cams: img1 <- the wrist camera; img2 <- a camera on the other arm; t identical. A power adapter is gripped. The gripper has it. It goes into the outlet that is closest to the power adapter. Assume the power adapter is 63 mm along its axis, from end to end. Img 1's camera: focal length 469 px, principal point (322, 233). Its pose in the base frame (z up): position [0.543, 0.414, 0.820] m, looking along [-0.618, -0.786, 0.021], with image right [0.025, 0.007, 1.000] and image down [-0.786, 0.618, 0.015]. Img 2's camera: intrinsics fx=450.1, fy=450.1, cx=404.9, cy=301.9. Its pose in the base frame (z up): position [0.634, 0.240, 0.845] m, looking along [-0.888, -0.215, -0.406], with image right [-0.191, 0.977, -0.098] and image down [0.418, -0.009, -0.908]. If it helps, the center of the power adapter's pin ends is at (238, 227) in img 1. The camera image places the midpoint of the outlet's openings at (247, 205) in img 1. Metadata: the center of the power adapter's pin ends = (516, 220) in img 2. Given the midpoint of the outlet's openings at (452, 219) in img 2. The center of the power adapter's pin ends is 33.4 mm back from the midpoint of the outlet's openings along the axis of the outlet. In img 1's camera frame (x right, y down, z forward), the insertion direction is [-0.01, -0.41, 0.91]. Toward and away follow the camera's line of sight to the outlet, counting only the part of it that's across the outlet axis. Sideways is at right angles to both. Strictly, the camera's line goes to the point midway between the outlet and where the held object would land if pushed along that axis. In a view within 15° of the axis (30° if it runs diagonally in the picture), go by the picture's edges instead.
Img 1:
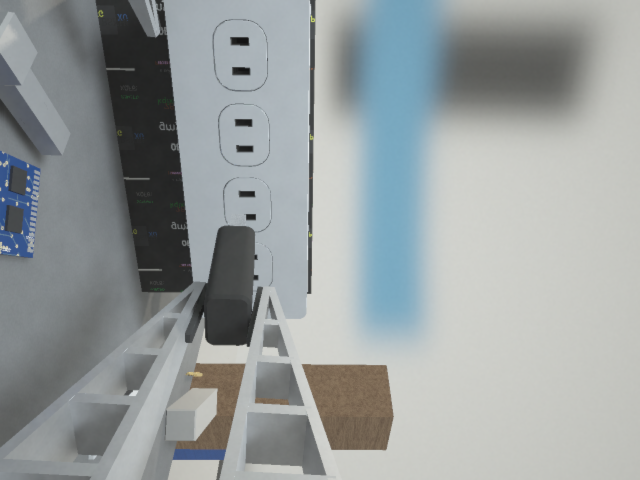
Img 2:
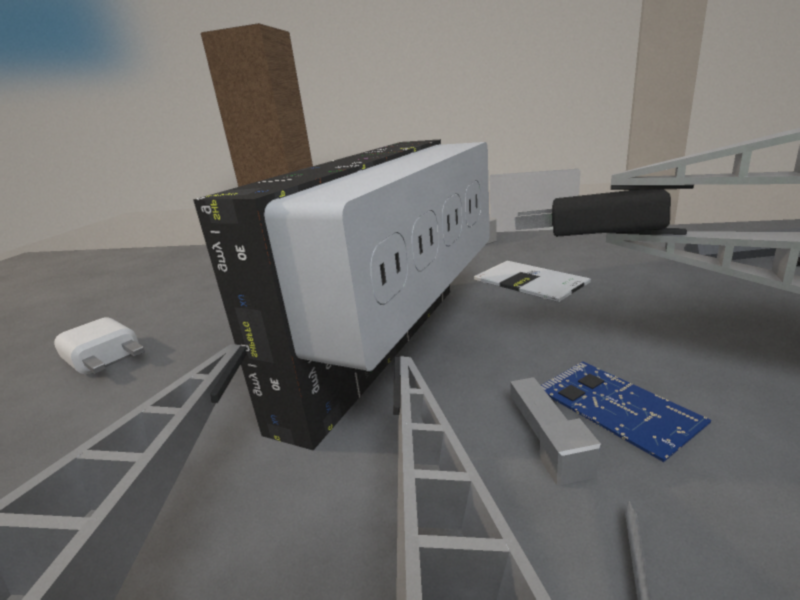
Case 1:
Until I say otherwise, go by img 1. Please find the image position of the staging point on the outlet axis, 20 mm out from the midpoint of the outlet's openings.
(241, 220)
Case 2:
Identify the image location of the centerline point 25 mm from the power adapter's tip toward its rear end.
(235, 258)
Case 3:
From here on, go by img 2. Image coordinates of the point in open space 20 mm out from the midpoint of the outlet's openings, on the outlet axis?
(490, 220)
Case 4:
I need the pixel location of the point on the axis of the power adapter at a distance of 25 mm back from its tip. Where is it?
(571, 215)
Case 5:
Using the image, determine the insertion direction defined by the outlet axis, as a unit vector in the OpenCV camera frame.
[-0.90, -0.09, 0.42]
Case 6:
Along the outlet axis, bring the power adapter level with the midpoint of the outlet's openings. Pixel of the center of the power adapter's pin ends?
(451, 219)
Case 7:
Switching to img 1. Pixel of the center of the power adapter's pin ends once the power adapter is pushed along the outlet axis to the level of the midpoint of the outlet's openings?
(248, 201)
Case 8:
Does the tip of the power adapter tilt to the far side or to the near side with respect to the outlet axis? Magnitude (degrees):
5° to the near side
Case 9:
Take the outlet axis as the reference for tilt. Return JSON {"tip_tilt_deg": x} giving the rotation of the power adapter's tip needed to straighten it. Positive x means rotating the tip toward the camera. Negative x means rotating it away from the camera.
{"tip_tilt_deg": -5}
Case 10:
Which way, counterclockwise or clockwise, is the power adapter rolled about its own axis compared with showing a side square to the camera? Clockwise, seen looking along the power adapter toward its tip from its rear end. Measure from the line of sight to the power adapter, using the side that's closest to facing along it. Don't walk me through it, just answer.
counterclockwise
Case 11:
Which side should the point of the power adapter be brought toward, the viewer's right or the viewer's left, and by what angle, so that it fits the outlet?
The viewer's right, 7°
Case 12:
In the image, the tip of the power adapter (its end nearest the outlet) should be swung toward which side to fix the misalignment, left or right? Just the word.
right
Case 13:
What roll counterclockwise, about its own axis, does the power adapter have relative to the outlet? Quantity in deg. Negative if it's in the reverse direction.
-4
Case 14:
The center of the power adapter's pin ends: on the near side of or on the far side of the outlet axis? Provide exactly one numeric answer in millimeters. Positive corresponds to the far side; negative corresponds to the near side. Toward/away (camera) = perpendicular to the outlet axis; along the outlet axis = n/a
-2.5
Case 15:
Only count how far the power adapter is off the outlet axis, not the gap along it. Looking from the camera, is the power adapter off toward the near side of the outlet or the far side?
Near side
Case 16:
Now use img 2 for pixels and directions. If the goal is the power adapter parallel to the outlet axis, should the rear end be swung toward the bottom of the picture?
yes
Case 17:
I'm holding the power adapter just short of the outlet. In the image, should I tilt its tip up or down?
Up
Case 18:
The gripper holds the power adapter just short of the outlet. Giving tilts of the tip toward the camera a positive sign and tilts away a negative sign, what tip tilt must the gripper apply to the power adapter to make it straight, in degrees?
-5°
